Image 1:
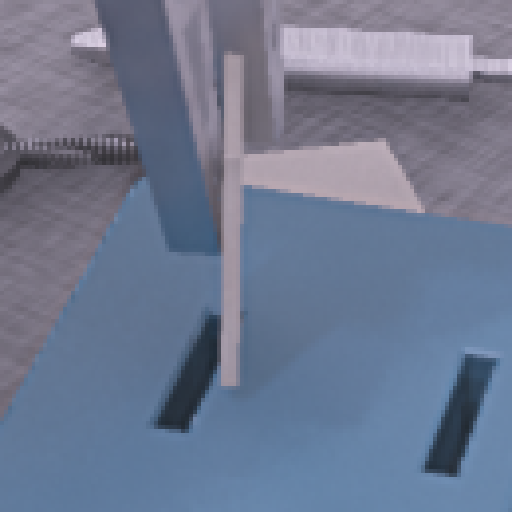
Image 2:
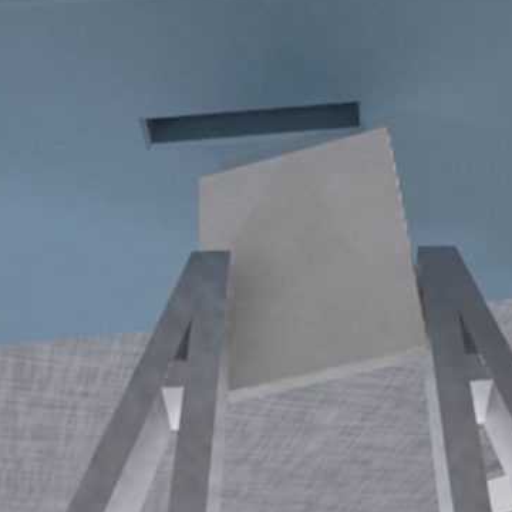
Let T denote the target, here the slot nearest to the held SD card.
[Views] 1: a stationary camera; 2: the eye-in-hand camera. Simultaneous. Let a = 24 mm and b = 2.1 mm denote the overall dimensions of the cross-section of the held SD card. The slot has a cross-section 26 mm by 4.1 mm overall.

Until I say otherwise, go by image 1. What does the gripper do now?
Roll the held SD card 14.5 degrees clockwise, as seen from its tail end. Shift the held SD card 4 mm to the left and 4 mm toward the viewer. Then slide it straight in.
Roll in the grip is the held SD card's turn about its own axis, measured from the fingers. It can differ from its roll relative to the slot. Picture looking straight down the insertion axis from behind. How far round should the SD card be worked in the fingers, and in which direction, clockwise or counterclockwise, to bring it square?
15.5° clockwise
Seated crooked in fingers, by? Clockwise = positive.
-15.5°
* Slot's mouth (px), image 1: [198, 367]
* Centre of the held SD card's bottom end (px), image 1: [230, 330]
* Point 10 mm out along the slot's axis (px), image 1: [199, 299]
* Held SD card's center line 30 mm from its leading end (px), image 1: [233, 117]
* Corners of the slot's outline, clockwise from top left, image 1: [209, 309], [241, 314], [186, 429], [152, 424]
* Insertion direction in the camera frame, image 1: [-0.08, 0.83, 0.55]
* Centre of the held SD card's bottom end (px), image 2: [293, 157]
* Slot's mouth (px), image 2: [254, 126]
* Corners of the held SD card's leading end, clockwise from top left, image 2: [199, 177], [385, 125], [389, 137], [205, 188]
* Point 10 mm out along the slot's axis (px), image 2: [258, 185]
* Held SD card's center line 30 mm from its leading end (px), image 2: [312, 362]
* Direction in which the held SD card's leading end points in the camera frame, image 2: [-0.09, -0.79, 0.61]
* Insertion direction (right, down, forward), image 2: [-0.09, -0.79, 0.61]
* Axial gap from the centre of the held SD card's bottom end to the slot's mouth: 3 mm
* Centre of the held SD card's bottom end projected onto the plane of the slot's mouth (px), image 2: [291, 140]
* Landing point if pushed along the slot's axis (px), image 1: [229, 352]
